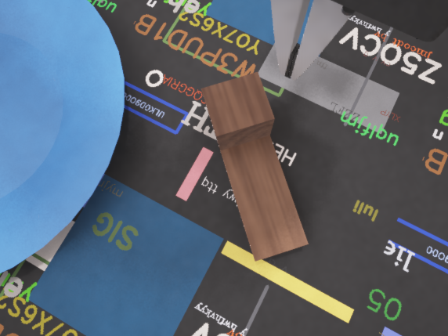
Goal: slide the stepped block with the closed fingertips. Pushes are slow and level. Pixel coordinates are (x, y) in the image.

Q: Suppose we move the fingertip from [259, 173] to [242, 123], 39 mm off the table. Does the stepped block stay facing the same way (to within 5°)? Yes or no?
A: Yes
